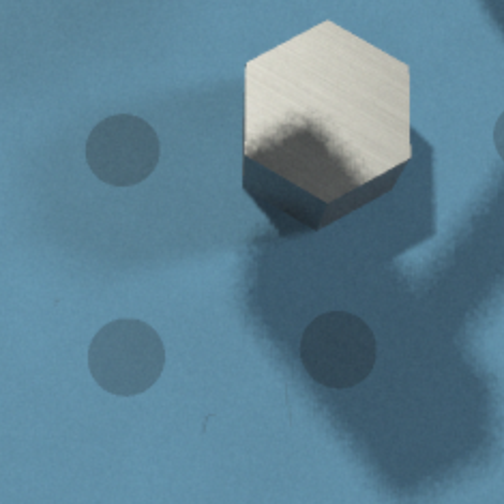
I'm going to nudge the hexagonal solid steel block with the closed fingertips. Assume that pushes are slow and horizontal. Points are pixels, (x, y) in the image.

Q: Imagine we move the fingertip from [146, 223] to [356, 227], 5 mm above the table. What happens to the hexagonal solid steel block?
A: It slides, and turns counterclockwise by about 45° (seen from above).

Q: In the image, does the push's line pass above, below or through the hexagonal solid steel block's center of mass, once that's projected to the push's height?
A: Below it

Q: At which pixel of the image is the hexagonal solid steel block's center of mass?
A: [321, 129]
